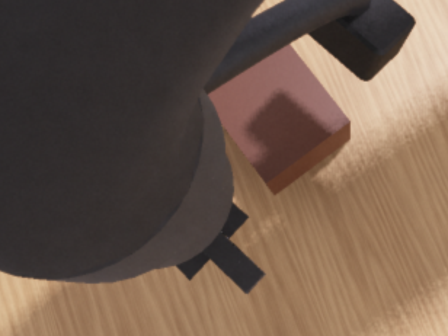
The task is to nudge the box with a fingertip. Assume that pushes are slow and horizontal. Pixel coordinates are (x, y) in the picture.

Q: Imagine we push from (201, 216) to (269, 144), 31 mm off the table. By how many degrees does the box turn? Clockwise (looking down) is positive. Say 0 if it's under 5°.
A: -15
